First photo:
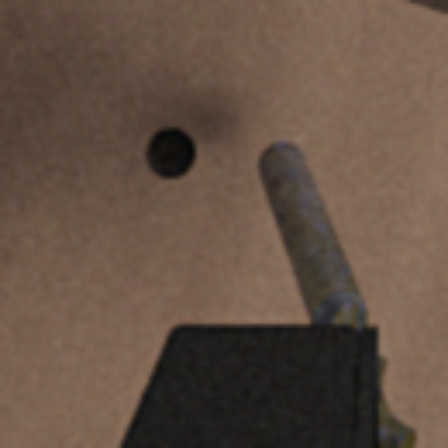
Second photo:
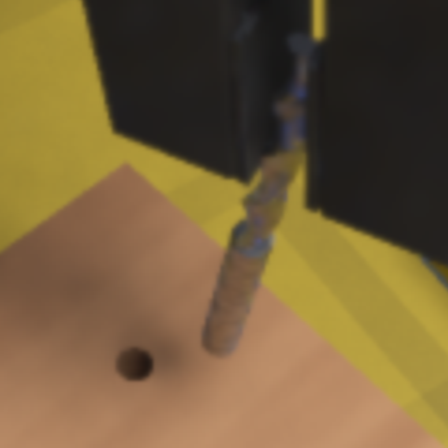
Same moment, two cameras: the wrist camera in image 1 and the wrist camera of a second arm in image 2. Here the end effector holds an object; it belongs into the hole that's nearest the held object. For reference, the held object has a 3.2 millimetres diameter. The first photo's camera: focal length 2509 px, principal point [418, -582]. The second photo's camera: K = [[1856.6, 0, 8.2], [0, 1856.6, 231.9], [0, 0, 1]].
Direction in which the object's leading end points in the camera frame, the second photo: [0.00, 0.37, 0.93]
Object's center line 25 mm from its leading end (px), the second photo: [255, 229]
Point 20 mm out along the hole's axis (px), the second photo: [142, 238]
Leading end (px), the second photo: [219, 340]
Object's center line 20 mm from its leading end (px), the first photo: [330, 294]
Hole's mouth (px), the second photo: [134, 364]
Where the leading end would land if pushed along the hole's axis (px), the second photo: [212, 391]
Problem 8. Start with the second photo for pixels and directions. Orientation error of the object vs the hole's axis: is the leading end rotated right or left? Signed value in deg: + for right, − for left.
-2.8
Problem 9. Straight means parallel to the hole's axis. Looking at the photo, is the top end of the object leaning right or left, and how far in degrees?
Right, 2.8°
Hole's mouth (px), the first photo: [171, 153]
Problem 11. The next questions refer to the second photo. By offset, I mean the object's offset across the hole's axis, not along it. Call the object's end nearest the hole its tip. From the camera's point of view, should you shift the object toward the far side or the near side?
The far side
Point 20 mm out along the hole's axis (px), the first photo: [161, 219]
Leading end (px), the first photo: [281, 163]
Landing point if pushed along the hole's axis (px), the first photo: [279, 137]
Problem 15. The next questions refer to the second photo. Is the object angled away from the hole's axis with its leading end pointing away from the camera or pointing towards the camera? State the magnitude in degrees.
12.0° away
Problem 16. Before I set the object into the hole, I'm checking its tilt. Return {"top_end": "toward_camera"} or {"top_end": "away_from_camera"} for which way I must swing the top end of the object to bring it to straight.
{"top_end": "away_from_camera"}
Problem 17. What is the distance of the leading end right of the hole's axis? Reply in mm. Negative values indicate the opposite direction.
7.1
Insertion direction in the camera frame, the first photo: [-0.07, 0.09, 0.99]
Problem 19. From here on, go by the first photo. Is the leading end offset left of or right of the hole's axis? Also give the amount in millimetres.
7.3 mm right
